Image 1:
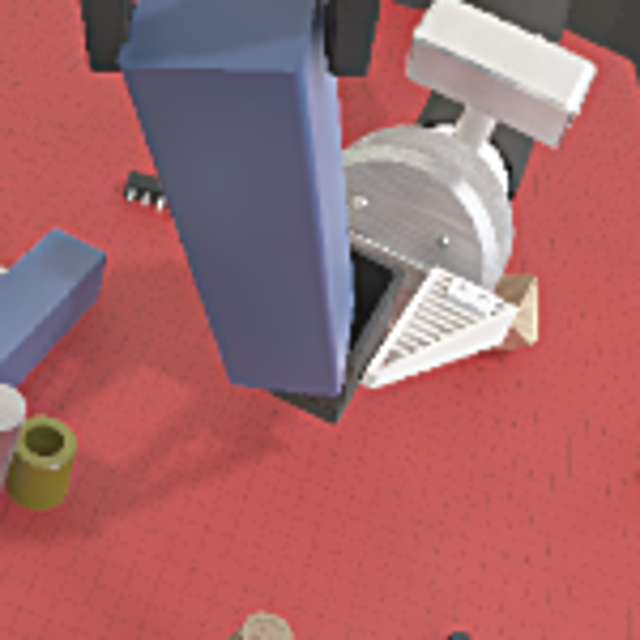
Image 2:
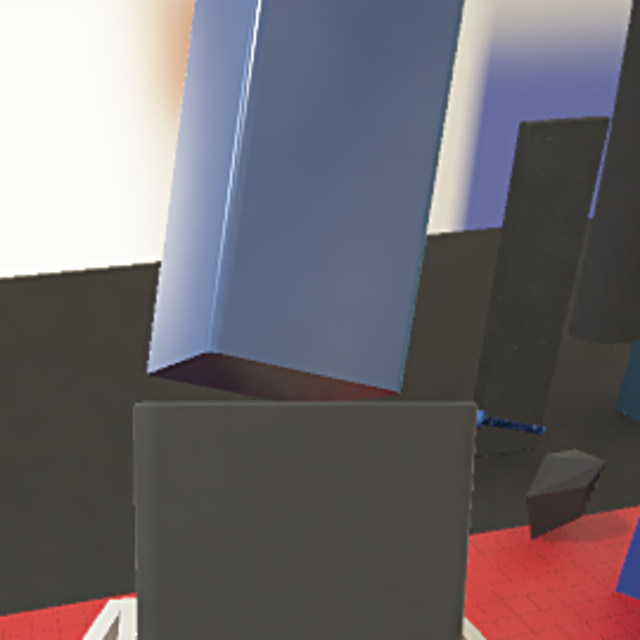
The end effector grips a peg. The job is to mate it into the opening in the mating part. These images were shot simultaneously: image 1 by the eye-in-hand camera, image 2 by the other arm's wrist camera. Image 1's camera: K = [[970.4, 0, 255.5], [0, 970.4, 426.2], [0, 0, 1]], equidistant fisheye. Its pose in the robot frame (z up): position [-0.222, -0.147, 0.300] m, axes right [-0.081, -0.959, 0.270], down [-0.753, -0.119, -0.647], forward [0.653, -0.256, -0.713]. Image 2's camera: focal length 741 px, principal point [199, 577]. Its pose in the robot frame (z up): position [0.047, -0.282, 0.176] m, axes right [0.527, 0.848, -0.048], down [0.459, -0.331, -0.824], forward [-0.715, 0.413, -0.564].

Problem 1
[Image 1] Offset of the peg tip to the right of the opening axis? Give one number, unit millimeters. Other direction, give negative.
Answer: -6
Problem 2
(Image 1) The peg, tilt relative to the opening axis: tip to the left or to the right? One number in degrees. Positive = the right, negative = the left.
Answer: 9
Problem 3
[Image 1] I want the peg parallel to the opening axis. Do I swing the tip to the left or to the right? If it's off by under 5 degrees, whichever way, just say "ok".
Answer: left
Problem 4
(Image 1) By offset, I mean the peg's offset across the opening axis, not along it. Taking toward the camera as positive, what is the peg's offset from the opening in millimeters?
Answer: 20 mm
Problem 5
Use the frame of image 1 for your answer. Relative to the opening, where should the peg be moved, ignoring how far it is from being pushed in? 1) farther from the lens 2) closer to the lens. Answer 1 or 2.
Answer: 1
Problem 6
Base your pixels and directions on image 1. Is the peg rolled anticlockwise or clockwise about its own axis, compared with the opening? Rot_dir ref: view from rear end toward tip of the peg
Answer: anticlockwise
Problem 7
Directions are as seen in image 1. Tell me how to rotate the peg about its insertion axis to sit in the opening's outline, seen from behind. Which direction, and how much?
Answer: Clockwise, 19 degrees
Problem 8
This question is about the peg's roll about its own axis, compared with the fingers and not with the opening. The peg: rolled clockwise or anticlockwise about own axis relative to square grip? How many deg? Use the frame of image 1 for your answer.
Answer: 10 degrees clockwise
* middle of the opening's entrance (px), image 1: [324, 288]
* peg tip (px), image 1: [292, 340]
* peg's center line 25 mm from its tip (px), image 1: [282, 292]
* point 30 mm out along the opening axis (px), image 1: [336, 227]
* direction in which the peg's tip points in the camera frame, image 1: [0.12, 0.38, 0.92]
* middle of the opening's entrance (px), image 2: [286, 408]
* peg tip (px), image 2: [265, 383]
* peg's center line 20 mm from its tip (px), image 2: [285, 245]
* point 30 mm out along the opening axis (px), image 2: [291, 141]
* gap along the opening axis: 4 mm
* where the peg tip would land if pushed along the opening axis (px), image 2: [264, 414]
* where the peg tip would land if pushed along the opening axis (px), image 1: [290, 348]
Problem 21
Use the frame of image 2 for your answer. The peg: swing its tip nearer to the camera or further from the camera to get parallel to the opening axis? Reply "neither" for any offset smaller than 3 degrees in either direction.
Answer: further
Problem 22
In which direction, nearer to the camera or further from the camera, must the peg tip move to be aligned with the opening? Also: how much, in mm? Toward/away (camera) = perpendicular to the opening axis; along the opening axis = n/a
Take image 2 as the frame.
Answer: 21 mm nearer
